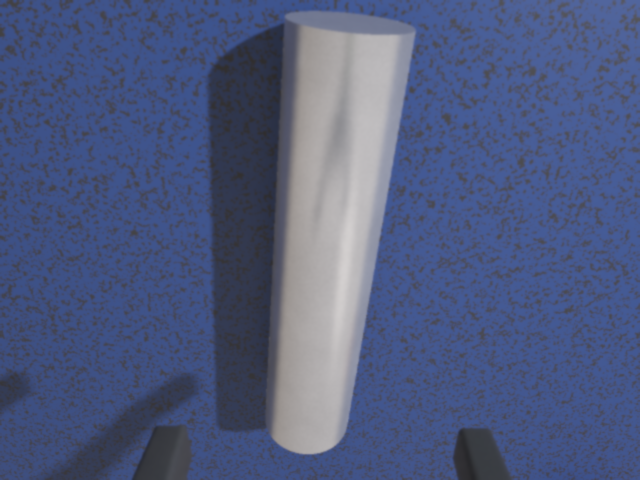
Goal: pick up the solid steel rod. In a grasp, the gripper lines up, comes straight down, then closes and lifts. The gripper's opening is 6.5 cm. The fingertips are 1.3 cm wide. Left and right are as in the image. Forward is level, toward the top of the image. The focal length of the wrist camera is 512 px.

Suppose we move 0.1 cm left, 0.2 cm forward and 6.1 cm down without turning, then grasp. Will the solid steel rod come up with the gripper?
No
